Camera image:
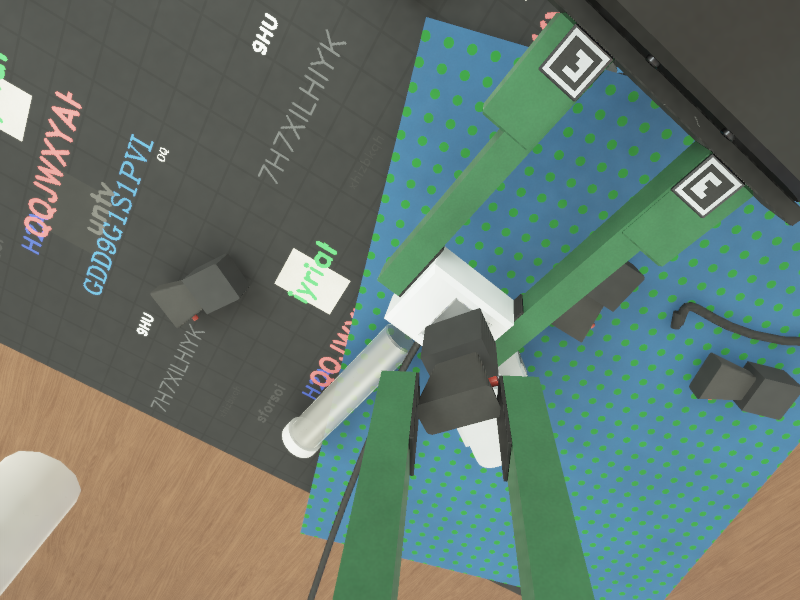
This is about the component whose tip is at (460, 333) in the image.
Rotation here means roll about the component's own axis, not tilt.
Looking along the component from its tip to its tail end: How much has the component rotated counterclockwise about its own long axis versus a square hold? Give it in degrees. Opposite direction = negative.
-24

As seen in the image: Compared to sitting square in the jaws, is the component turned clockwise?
no

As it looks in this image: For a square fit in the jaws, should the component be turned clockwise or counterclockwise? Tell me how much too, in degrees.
clockwise, 24°

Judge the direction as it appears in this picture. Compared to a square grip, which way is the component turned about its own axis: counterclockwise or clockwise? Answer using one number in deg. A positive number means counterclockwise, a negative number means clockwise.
24
